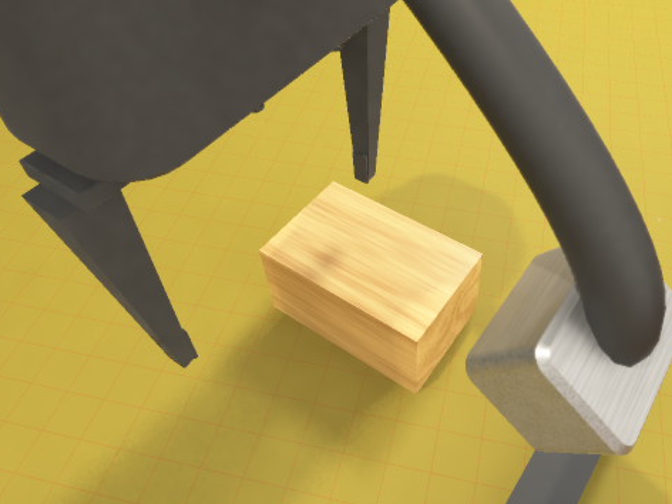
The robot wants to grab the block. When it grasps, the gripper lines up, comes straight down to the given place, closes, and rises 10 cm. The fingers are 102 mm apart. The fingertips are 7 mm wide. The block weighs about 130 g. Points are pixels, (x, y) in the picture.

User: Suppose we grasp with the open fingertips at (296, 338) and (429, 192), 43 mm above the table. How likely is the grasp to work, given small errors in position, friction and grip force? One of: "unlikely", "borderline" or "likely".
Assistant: borderline
